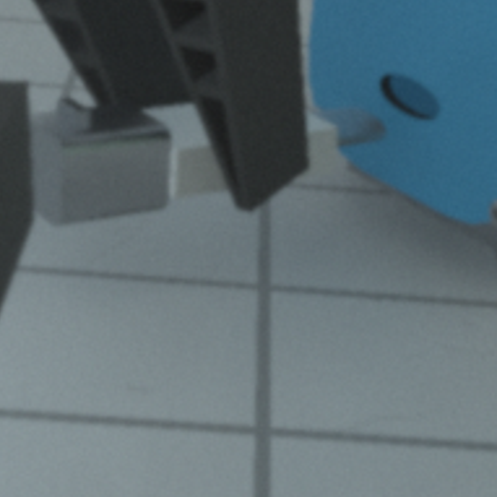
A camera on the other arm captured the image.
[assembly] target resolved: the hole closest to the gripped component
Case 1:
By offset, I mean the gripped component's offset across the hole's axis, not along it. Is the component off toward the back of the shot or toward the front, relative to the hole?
Toward the back
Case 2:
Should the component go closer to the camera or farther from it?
Closer
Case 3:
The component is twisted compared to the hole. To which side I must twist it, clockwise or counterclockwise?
Clockwise
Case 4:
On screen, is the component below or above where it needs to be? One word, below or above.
below
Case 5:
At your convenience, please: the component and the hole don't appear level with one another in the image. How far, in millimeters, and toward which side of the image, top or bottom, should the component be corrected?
Toward the top, 2.9 mm
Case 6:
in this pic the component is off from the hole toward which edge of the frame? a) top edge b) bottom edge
b
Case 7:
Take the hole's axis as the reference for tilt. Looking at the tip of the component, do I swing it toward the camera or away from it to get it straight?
Away
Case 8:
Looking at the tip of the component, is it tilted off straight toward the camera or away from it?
Toward
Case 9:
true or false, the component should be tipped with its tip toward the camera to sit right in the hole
false
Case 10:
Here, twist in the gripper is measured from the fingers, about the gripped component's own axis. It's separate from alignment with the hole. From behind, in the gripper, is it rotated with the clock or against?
with
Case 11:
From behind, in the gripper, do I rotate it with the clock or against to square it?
against
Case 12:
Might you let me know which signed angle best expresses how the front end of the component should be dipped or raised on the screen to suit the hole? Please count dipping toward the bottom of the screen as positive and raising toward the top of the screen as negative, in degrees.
-3.7°
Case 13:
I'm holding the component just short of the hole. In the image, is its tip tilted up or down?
Down
